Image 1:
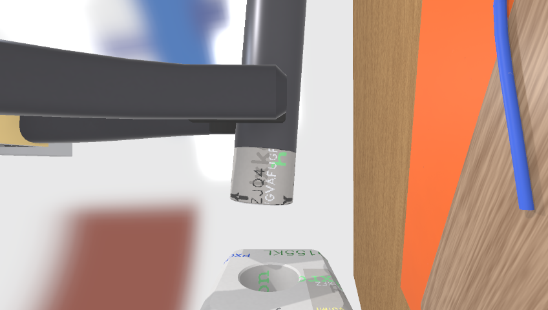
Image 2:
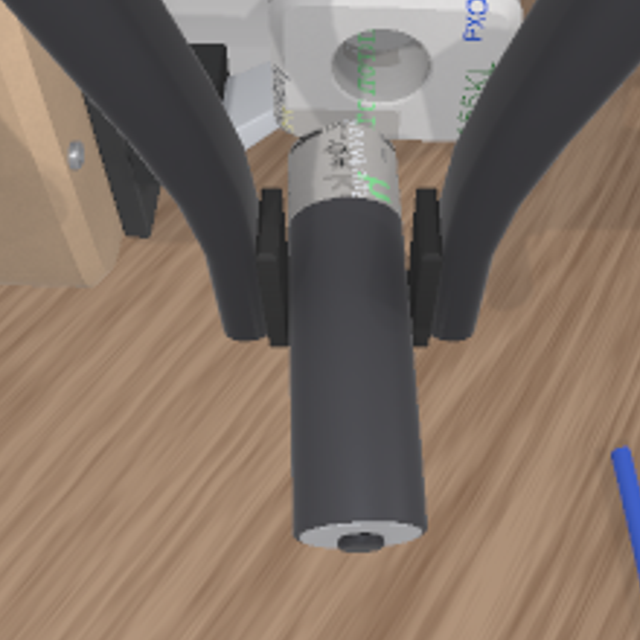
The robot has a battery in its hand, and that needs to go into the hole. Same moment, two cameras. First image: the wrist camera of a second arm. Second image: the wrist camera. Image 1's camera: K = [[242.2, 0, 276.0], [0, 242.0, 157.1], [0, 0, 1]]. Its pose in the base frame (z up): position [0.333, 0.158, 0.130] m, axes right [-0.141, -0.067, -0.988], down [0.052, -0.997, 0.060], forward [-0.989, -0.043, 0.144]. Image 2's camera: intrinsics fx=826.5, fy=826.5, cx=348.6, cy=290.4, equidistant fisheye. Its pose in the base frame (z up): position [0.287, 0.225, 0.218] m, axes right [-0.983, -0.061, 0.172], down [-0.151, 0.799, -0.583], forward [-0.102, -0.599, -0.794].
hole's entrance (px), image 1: [269, 275]
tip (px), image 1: [261, 201]
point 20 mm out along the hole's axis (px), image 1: [269, 195]
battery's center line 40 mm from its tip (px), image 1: [274, 33]
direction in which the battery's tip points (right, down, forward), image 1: [-0.07, 1.00, -0.06]
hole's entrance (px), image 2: [381, 69]
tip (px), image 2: [341, 156]
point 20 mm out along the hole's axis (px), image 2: [384, 168]
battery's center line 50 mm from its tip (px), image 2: [360, 537]
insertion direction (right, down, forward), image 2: [0.00, -0.84, 0.54]
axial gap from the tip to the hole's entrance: 19.4 mm
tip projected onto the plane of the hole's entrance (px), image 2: [342, 60]
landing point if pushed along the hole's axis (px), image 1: [261, 287]

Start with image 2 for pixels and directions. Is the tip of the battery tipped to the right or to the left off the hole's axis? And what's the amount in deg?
left, 2 degrees

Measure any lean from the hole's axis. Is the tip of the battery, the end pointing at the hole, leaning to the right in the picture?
No

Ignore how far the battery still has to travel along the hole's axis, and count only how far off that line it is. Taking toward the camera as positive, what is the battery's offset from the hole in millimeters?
2.0 mm

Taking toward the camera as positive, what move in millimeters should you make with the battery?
-2.0 mm

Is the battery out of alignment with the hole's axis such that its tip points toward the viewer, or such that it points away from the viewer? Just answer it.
toward

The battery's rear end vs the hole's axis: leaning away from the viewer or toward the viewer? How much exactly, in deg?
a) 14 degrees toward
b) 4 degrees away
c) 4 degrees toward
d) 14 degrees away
b

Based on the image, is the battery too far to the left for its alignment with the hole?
Yes

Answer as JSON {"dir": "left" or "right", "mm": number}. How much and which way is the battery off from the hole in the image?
{"dir": "left", "mm": 5.7}
